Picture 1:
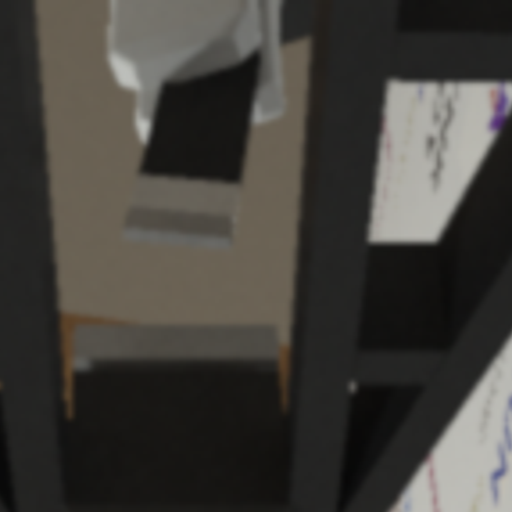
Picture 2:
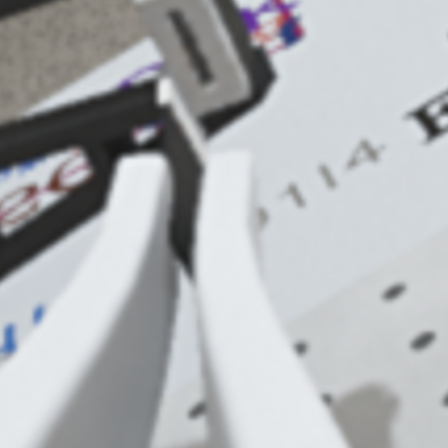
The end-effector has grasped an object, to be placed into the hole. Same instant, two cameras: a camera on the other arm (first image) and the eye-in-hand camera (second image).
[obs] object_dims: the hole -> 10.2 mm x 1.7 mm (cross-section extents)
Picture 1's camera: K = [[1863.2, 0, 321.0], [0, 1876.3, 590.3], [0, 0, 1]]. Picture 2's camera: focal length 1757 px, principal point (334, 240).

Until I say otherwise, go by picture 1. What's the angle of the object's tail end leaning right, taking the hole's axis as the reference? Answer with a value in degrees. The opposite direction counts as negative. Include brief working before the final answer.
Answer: Tip at (177, 239)
30 mm back along its center line: (208, 90)
If it were straight, that would be at (176, 73)
The difference has a component of 32.0 px right
At about 9.93 px/mm, that's 32.0 / 9.93 = 3.2 mm
Its tail end leans asin(3.2 / 30) = 6° that way, so its tip points left
Answer: 6
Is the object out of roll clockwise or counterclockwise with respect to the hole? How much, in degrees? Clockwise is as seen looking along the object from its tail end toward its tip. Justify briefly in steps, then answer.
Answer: Across its tip, its midline runs from (123, 234) to (231, 244)
Matched to the hole, that would run from (123, 235) to (231, 242)
So it's rolled about 2° counterclockwise
Answer: counterclockwise, 2°
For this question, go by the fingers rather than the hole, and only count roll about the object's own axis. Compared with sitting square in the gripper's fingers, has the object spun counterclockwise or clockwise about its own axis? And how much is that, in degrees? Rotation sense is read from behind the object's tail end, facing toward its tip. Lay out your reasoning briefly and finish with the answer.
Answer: Across its tip, its midline runs from (123, 234) to (231, 244)
Square in the fingers, that would run from (126, 251) to (228, 226)
So it's rolled about 21° counterclockwise
Answer: counterclockwise, 21°
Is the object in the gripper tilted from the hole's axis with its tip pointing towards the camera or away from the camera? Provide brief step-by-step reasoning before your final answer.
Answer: Tip at (177, 239)
30 mm back along its center line: (208, 90)
If it were straight, that would be at (176, 73)
The difference has a component of 15.4 px away from the camera
At about 9.1 px/mm, that's 15.4 / 9.1 = 1.7 mm
Its tail end leans asin(1.7 / 30) = 3° that way, so its tip points towards the camera
Answer: towards
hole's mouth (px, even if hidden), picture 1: (176, 360)
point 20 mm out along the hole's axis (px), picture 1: (176, 226)
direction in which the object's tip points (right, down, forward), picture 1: [-0.05, 0.64, -0.77]
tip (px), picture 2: (181, 101)
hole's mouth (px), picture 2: (191, 49)
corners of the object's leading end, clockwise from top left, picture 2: (157, 67), (167, 62), (205, 134), (196, 138)
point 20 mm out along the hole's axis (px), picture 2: (180, 106)
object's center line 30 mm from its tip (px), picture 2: (191, 229)
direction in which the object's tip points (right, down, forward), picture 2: [-0.11, -0.48, 0.87]
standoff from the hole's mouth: 17.9 mm
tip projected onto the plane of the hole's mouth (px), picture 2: (191, 50)
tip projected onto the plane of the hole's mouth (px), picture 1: (178, 360)
